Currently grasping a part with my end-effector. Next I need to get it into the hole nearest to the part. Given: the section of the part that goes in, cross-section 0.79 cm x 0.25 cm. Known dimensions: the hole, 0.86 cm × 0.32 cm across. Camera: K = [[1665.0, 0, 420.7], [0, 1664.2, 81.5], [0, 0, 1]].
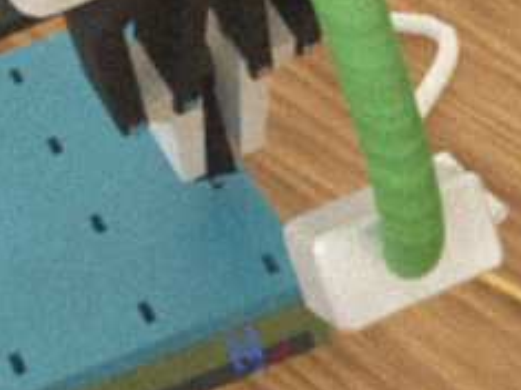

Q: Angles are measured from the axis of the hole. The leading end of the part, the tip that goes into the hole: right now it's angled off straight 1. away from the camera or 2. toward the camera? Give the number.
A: 1
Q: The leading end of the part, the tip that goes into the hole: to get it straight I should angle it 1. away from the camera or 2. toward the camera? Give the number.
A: 2
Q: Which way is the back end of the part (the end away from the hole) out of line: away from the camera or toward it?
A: Toward it
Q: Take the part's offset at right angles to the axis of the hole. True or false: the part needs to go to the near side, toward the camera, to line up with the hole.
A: False
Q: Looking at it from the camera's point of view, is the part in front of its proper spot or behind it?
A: front
